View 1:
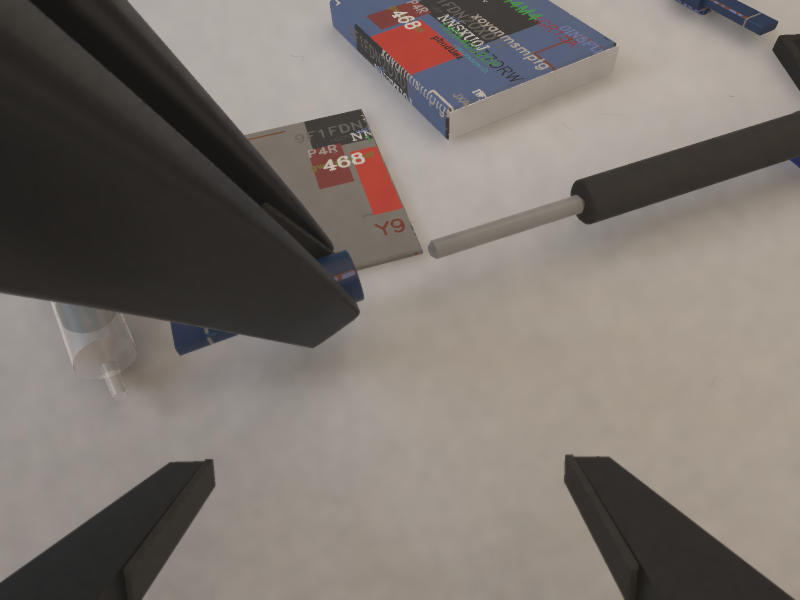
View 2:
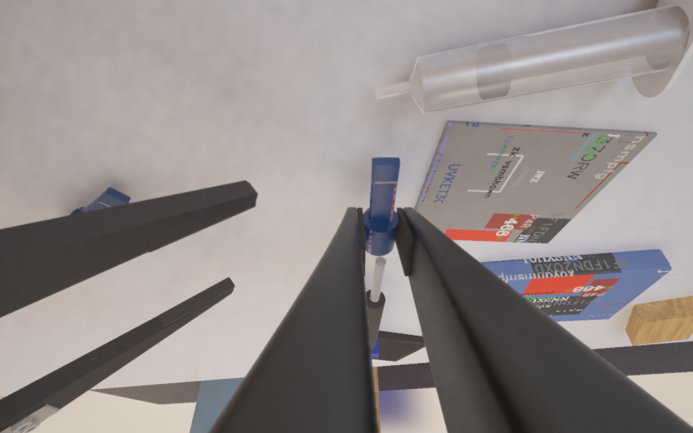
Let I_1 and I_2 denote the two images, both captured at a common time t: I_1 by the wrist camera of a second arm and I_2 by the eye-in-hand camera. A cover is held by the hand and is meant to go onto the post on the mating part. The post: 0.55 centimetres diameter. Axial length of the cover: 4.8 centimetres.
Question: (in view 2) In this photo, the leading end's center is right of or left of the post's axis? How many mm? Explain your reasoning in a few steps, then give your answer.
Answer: Leading end at (378, 242), post at (380, 259)
Gap along the axis ≈ 22.4 mm
Pushed straight on, it lands at (374, 267)
Its miss has a component of 5.0 px left
Scale that way ≈ 2.03 px/mm
Offset = 5.0 / 2.03 = 2.5 mm
Final answer: left, 2.5 mm
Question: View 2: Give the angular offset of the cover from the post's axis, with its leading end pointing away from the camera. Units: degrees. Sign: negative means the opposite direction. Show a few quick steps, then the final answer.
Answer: If it were straight, the cover would be seen about 33° from end-on
It's seen about 34° from end-on
Its back end leans 34 - 33 = 1° away from the camera, so its leading end points toward the camera
Final answer: -1
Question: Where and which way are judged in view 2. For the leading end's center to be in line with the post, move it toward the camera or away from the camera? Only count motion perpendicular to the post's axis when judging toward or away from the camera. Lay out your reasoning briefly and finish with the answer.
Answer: View 2: leading end at (378, 242), post at (380, 259)
View 1: leading end at (355, 274), post at (429, 251)
Let g be the gap along the axis, d the offset away from view 2's camera, and s the offset to the right in view 2
s ≈ -2.5 mm
In view 2 it looks 7.2 mm out along the axis: 0.5 g + 0.87 d + 0.01 s = 7.2
In view 1 it looks 20.5 mm out along the axis: 0.97 g + 0.21 d + 0.12 s = 20.5
Solving: g = 22.4 mm, d = -4.6 mm
Final answer: away
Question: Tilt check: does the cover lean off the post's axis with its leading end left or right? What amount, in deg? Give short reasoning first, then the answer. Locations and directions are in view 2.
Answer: Leading end at (378, 242)
30 mm back along its center line: (382, 197)
If it were straight, that would be at (384, 199)
The difference has a component of 2.1 px left
At about 2.72 px/mm, that's 2.1 / 2.72 = 0.8 mm
Its back end leans asin(0.8 / 30) = 2° that way, so its leading end points right
Final answer: right, 2°
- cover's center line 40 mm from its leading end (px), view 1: (206, 327)
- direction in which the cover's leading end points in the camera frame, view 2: [0.02, 0.61, 0.79]
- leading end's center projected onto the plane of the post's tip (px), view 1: (434, 249)
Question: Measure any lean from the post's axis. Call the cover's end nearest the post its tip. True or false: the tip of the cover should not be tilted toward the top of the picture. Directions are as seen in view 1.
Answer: True
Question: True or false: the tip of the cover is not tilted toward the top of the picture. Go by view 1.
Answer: False
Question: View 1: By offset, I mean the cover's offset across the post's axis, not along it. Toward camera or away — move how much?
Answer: 5.2 mm away from the camera.
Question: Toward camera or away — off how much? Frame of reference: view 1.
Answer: 5.2 mm toward the camera.
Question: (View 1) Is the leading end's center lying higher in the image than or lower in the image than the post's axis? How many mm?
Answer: higher, 0.1 mm
